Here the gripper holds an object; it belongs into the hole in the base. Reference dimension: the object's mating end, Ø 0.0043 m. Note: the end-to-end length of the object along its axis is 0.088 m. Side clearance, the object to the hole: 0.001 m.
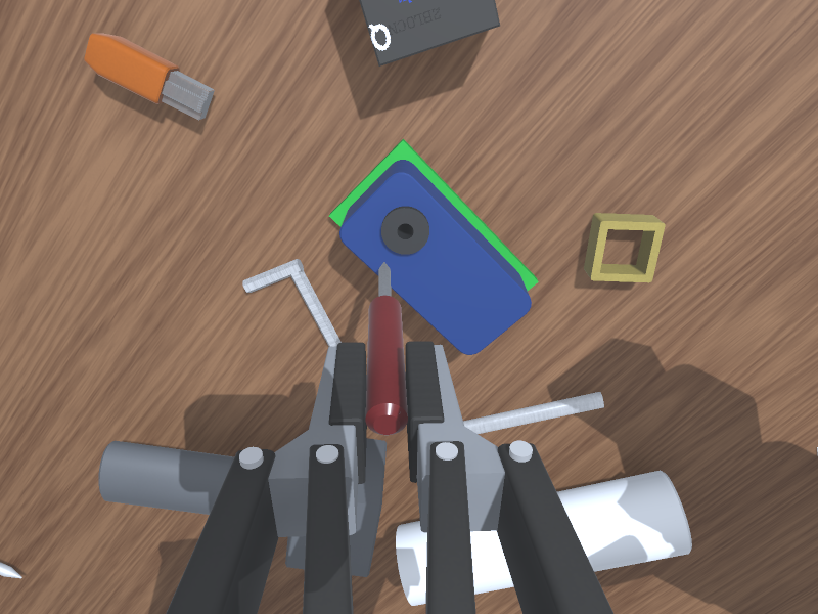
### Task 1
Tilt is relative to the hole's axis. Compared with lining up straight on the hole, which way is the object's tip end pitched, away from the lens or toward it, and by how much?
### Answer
Toward the lens, 6°
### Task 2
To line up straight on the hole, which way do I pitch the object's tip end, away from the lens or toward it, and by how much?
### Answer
Away from the lens, 6°
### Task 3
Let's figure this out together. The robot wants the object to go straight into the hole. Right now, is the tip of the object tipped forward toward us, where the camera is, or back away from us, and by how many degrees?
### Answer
Forward toward us, 6 degrees.
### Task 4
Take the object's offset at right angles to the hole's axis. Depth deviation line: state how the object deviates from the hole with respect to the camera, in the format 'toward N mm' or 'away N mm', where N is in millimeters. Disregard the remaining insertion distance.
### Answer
away 11.8 mm
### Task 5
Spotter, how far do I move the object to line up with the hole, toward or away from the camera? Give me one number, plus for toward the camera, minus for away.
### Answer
+11.8 mm
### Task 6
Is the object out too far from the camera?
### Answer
Yes
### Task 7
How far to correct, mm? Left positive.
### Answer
-6.5 mm
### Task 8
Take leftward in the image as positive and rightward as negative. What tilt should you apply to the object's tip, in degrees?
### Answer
-4°
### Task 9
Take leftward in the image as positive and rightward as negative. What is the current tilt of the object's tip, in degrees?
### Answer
4°
